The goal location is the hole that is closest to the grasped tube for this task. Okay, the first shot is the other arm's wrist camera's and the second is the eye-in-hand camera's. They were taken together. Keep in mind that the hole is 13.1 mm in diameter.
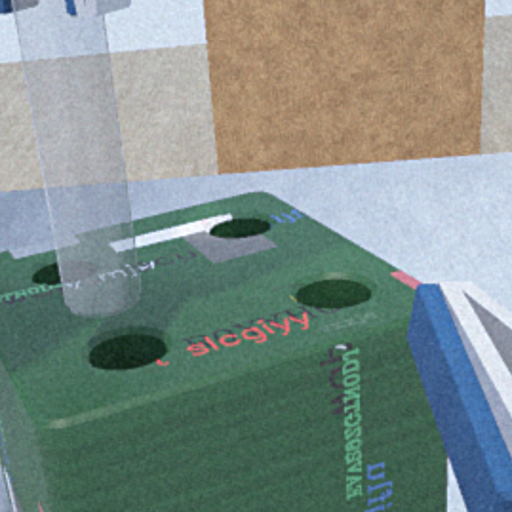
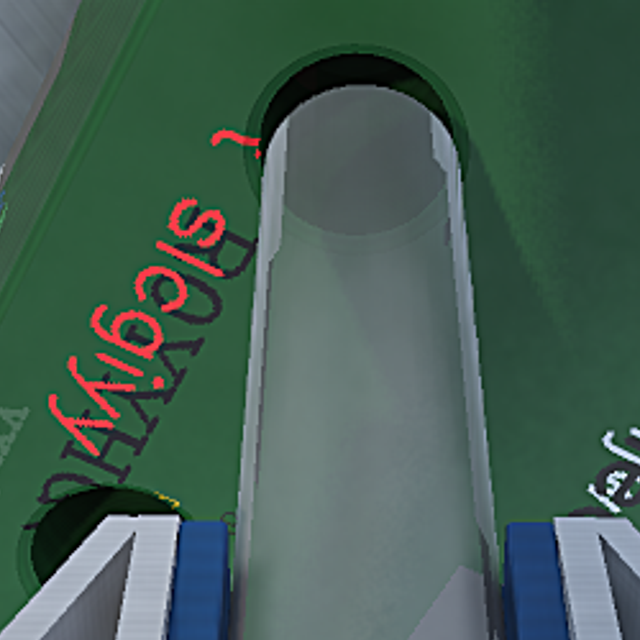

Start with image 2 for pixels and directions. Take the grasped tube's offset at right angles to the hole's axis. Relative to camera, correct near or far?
Far

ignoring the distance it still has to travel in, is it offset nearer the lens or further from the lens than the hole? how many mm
nearer the lens, 3.1 mm
